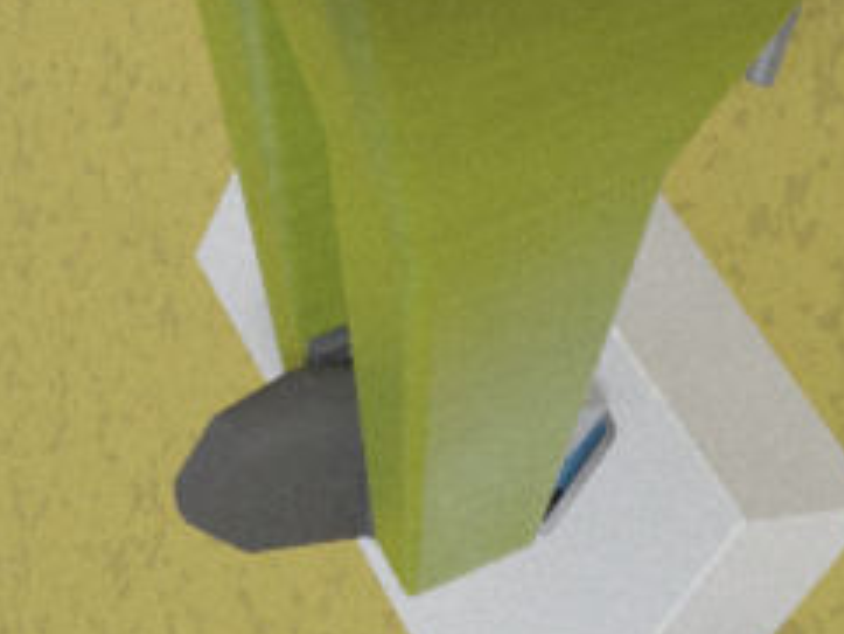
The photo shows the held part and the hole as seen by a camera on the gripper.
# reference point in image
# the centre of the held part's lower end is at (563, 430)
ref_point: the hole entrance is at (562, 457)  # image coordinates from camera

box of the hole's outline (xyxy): [518, 387, 608, 525]
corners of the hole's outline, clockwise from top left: (580, 387), (608, 430), (544, 525), (518, 483)
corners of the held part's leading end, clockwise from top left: (586, 364), (611, 405), (542, 494), (518, 453)
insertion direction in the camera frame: [0.80, -0.11, 0.58]
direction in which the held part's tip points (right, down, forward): [0.78, -0.13, 0.61]
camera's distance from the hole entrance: 19.7 cm
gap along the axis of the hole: 1.8 mm
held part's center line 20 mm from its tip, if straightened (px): (372, 448)
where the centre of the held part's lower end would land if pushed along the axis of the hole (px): (580, 428)
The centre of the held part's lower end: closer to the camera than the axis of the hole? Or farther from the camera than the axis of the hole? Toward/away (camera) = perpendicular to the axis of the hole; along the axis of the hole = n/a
closer
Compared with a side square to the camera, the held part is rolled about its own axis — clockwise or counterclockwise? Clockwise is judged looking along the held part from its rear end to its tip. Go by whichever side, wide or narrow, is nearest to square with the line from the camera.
counterclockwise
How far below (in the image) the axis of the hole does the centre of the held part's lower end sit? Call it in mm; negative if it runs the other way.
-2.3
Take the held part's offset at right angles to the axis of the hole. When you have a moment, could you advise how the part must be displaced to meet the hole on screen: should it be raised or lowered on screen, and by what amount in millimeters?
Lowered, 2.3 mm
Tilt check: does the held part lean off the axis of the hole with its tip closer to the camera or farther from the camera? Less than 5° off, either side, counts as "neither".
neither
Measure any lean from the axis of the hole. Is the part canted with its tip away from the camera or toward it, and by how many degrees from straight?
Tip away from the camera, 2°
